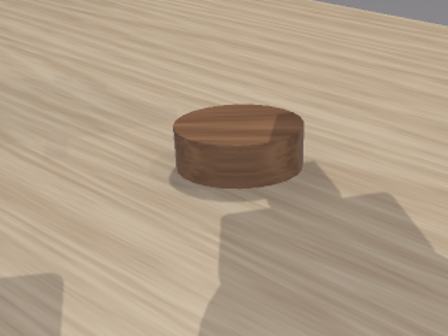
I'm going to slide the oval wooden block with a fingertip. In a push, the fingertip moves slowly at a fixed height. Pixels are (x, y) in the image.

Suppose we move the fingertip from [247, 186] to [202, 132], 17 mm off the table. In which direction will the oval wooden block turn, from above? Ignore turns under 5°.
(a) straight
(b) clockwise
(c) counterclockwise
b
